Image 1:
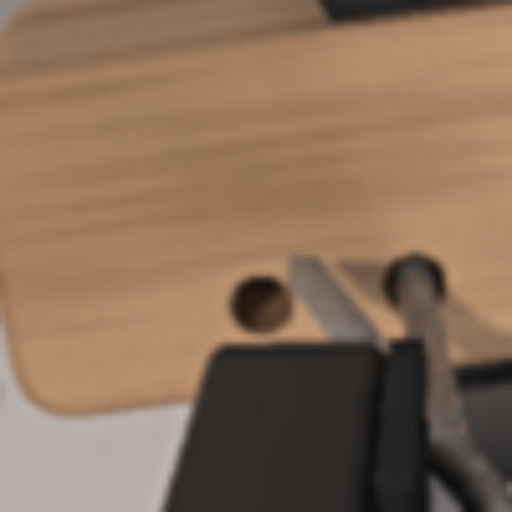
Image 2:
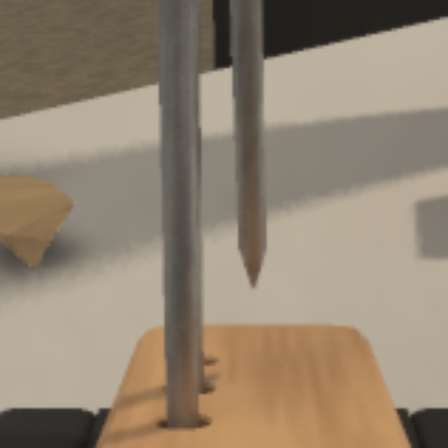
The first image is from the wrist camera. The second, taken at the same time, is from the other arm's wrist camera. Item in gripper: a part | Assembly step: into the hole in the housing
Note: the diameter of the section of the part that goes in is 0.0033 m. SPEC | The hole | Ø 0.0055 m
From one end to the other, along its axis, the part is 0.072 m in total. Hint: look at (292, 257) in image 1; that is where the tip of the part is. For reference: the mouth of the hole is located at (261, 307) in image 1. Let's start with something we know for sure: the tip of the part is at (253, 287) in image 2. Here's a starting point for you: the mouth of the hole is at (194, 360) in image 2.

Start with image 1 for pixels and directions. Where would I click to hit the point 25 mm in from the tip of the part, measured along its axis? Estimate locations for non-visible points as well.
(375, 361)
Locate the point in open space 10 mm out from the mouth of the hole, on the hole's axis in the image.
(262, 347)
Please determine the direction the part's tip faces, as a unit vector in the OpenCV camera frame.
[-0.29, -0.40, 0.87]
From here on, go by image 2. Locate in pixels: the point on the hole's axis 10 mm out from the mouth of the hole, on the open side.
(193, 278)
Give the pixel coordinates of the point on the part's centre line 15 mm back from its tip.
(250, 160)
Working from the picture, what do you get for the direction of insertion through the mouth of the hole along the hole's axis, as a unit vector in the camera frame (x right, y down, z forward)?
[0.00, 0.95, 0.32]
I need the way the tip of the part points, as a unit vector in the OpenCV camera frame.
[0.03, 0.85, 0.52]
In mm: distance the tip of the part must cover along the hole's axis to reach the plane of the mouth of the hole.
9.6 mm
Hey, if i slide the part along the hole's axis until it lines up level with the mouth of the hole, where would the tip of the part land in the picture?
(253, 367)
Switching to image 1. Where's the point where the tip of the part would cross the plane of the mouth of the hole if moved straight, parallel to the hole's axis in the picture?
(290, 221)
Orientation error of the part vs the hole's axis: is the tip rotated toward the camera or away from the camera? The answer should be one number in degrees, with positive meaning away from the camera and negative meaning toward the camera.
0
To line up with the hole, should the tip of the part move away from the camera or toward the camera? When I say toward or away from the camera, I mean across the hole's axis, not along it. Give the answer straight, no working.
away
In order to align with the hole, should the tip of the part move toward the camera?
no
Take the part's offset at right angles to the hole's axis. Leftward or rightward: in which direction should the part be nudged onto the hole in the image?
Leftward
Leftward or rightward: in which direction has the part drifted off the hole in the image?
Rightward
